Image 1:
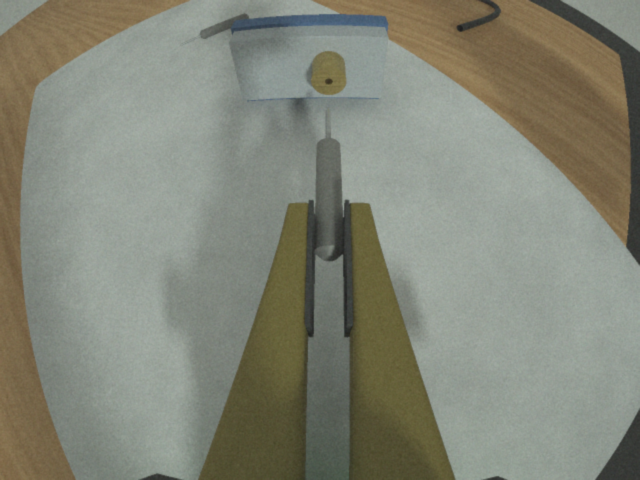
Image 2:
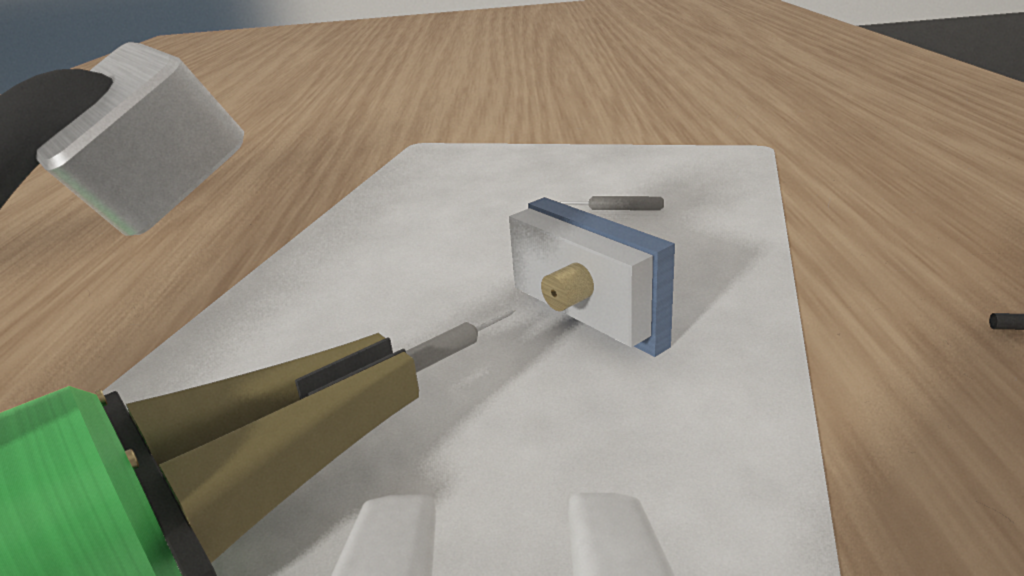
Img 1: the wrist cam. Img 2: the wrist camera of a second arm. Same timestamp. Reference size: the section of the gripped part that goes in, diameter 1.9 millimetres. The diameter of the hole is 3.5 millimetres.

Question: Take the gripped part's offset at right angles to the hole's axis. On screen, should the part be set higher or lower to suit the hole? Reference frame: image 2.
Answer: lower
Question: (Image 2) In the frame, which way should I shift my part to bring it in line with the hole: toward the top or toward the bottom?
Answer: bottom
